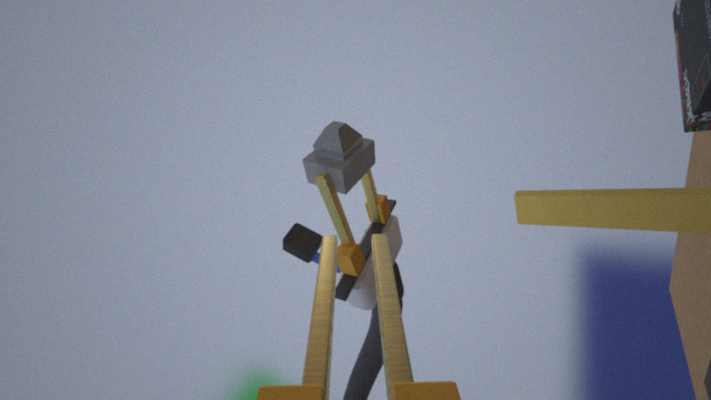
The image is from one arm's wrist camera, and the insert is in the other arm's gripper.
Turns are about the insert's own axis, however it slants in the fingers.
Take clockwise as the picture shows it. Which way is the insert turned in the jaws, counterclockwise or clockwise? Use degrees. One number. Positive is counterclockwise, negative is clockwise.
-6

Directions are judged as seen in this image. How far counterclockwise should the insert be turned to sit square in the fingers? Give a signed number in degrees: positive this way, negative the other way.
6
